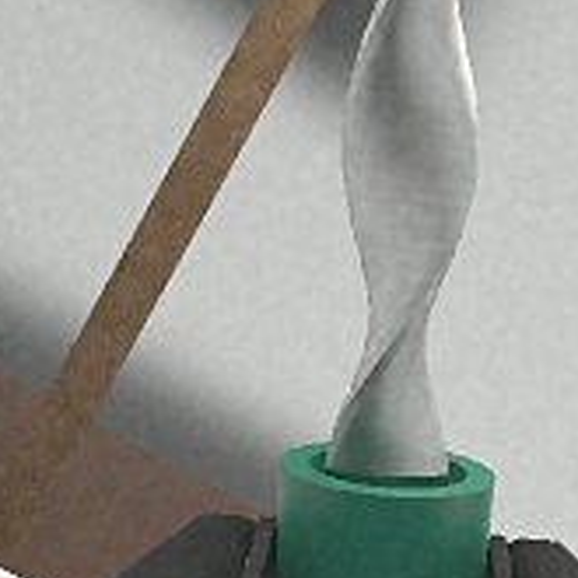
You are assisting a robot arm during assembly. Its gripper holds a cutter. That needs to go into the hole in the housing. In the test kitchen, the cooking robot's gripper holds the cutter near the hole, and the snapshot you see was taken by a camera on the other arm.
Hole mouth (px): (389, 466)
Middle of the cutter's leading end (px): (387, 468)
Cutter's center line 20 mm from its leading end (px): (401, 268)
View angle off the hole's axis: 76°
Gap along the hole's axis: 0.2 mm
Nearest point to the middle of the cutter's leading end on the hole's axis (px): (389, 465)
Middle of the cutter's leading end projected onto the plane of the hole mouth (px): (387, 470)
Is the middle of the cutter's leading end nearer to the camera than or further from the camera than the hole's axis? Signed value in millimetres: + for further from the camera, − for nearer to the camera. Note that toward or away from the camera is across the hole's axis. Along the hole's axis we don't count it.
-1.6
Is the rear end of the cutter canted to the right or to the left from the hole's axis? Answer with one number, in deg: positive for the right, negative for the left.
0
